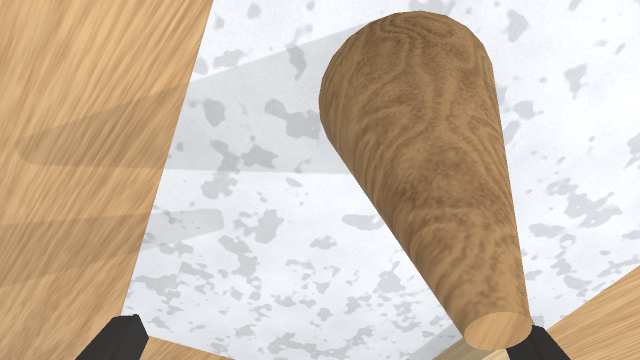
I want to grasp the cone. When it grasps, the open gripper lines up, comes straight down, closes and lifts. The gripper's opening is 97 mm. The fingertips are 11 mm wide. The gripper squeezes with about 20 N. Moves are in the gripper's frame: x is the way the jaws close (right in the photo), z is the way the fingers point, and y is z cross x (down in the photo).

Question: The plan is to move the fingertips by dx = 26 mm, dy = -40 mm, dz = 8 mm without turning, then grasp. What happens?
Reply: It's held firmly, and lifts cleanly.
